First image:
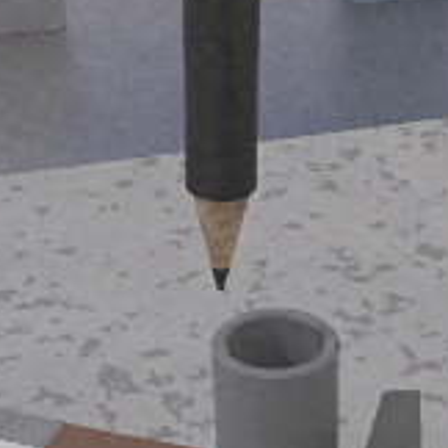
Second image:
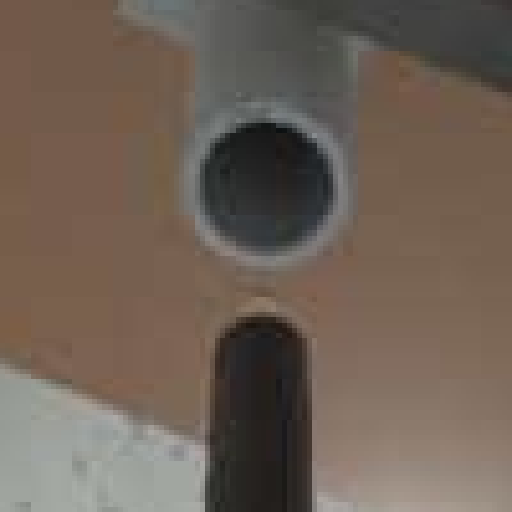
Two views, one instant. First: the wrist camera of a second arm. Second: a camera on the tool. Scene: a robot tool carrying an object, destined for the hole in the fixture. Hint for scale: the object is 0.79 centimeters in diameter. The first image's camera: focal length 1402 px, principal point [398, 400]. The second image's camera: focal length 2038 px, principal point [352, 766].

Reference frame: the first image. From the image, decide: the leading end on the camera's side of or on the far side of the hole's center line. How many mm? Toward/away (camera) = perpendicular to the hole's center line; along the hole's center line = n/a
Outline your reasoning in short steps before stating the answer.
The first image: leading end at [220, 288], hole at [275, 339]
The second image: leading end at [262, 292], hole at [265, 188]
Let g be the gap along the axis, d the offset away from the first image's camera, and s the offset to the right in the first image
s ≈ -6.2 mm
In the first image it looks 6.0 mm out along the axis: 0.84 g + 0.54 d + 0.01 s = 6.0
In the second image it looks 0.2 mm across the axis (right is positive): -1.0 d + 0.02 s = 0.2
Solving: g = 7.4 mm, d = -0.3 mm
So: Camera's side, 0.3 mm

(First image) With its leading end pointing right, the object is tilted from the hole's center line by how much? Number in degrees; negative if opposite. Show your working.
Leading end at [220, 288]
30 mm back along its center line: [221, 40]
If it were straight, that would be at [209, 38]
The difference has a component of 12.1 px right
At about 9.75 px/mm, that's 12.1 / 9.75 = 1.2 mm
Its rear end leans asin(1.2 / 30) = 2° that way, so its leading end points left
So: -2

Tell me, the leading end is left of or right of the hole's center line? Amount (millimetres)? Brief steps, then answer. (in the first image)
Leading end at [220, 288], hole at [275, 339]
Gap along the axis ≈ 7.4 mm
Pushed straight in, it lands at [222, 342]
Its miss has a component of 52.5 px left
Scale that way ≈ 8.44 px/mm
Offset = 52.5 / 8.44 = 6.2 mm
So: Left, 6.2 mm

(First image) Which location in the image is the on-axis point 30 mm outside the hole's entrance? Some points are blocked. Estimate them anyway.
[270, 104]

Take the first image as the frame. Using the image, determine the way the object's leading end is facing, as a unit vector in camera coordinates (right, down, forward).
[-0.08, 0.81, 0.58]

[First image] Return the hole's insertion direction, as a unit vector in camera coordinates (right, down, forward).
[-0.03, 0.82, 0.58]

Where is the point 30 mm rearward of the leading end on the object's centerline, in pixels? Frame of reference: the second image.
[260, 456]

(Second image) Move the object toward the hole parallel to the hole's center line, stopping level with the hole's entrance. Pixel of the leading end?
[264, 254]
